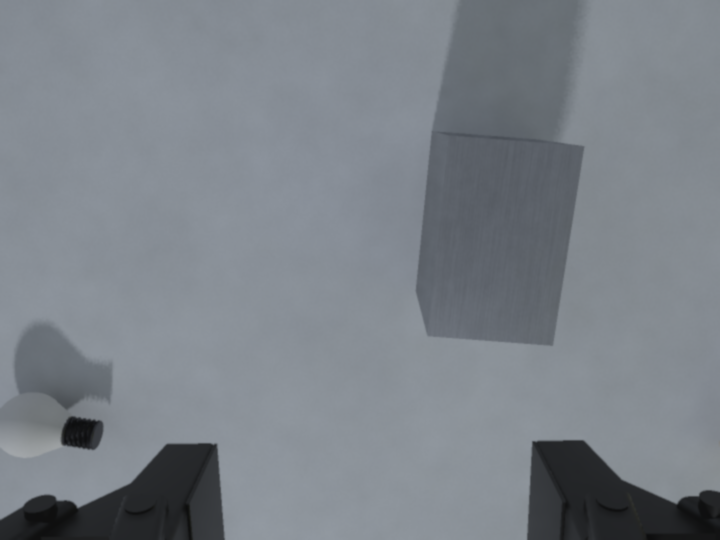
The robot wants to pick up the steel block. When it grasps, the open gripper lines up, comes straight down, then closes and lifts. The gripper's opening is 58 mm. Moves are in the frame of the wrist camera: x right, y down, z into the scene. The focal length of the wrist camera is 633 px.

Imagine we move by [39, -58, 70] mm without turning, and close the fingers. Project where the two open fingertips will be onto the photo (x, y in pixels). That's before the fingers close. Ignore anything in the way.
[403, 223] and [597, 221]

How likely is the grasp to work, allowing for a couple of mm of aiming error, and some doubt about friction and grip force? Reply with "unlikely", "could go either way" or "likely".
could go either way
